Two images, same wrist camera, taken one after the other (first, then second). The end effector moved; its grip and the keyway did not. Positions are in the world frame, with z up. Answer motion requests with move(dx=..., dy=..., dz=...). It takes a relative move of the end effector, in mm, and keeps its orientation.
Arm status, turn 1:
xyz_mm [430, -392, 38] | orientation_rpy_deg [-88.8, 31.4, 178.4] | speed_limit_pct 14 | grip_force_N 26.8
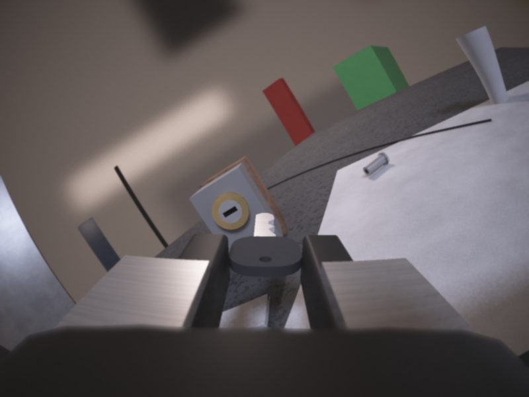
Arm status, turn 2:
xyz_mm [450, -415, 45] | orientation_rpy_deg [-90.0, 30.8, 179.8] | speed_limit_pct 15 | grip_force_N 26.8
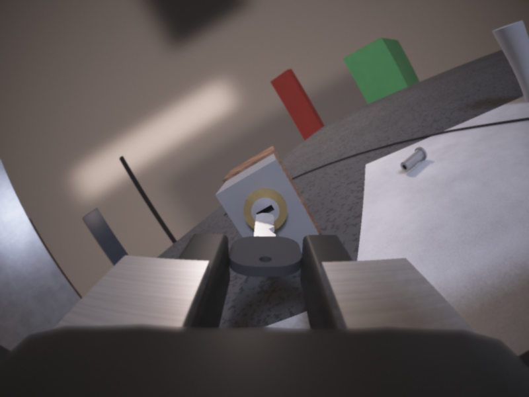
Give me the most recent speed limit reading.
15%
